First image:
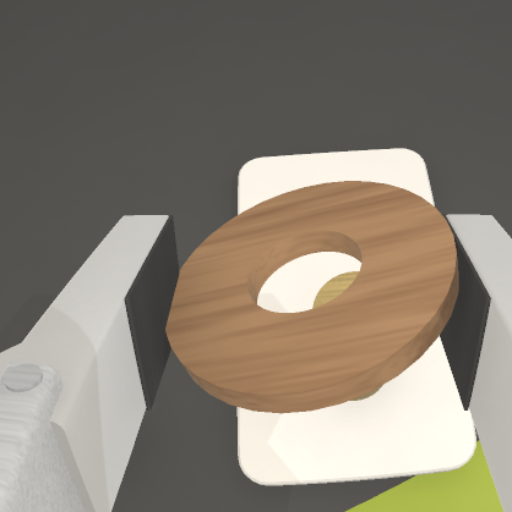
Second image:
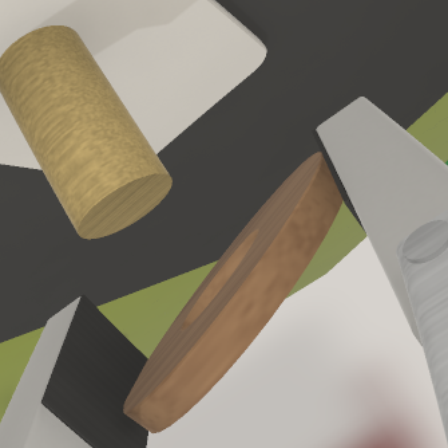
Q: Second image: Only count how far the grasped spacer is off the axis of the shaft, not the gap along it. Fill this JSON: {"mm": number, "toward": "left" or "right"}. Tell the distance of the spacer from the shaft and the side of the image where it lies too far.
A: {"mm": 7.1, "toward": "right"}
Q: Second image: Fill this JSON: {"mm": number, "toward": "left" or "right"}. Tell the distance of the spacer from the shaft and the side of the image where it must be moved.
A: {"mm": 7.1, "toward": "left"}
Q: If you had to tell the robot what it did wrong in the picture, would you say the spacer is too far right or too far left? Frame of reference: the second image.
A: I'd say it's too far right.
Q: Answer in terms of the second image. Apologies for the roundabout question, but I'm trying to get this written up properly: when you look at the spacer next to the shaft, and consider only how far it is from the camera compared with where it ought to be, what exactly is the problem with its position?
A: It's too close to the camera
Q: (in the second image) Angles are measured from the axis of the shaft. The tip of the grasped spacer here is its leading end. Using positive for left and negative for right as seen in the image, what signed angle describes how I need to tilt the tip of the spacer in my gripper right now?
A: -20°
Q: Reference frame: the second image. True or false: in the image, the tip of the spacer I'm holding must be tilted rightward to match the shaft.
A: True
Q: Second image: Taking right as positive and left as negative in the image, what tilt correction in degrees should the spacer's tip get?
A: 20°
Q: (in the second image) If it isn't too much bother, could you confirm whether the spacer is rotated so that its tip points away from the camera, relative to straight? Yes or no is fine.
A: No
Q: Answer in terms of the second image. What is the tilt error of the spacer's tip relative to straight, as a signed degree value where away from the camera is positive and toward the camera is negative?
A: -15°
